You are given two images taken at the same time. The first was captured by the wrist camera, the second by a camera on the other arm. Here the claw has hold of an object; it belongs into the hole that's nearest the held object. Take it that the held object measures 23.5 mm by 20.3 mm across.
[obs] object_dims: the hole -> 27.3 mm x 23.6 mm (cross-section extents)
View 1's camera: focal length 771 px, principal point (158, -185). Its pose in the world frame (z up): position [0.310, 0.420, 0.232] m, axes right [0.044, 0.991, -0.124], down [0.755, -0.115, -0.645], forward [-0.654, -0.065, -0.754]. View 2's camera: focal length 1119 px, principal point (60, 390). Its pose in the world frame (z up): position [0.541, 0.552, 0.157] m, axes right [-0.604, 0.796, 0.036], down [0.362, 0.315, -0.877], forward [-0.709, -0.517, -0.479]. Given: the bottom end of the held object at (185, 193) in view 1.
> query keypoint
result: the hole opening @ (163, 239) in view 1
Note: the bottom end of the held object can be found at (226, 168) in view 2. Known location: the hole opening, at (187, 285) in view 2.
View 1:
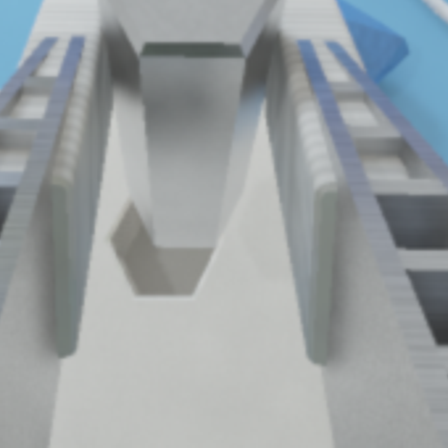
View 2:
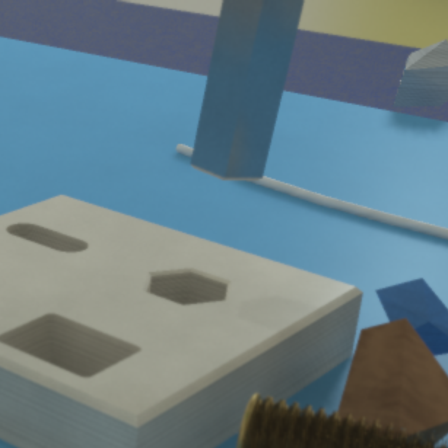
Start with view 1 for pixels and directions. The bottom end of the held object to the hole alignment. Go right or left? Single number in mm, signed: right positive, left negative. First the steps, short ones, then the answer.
Lower end at (185, 193), hole at (163, 239)
Gap along the axis ≈ 38.8 mm
Pushed straight in, it lands at (200, 237)
Its miss has a component of 37.0 px right
Scale that way ≈ 4.1 px/mm
Offset = 37.0 / 4.1 = 9.0 mm
Answer: -9.0
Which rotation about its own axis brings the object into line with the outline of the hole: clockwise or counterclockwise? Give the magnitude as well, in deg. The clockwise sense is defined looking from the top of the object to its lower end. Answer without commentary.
0°
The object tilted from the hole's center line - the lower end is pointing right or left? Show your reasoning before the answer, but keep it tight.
Lower end at (185, 193)
50 mm back along its center line: (188, 99)
If it were straight, that would be at (153, 104)
The difference has a component of 34.1 px right
At about 6.39 px/mm, that's 34.1 / 6.39 = 5.3 mm
Its top leans asin(5.3 / 50) = 6° that way, so its lower end points left
Answer: Left
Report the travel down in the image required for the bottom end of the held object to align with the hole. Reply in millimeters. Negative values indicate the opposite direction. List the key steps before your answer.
Lower end at (185, 193), hole at (163, 239)
Gap along the axis ≈ 38.8 mm
Pushed straight in, it lands at (200, 237)
Its miss has a component of 0.7 px up in the image
Scale that way ≈ 4.6 px/mm
Offset = 0.7 / 4.6 = 0.2 mm
Answer: 0.2
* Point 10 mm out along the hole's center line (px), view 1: (158, 229)
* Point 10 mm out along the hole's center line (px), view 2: (190, 255)
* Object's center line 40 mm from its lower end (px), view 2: (257, 24)
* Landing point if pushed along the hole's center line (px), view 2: (213, 294)
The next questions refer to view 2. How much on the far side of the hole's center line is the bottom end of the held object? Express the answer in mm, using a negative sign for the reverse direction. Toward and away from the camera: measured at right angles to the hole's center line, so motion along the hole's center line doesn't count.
-4.5
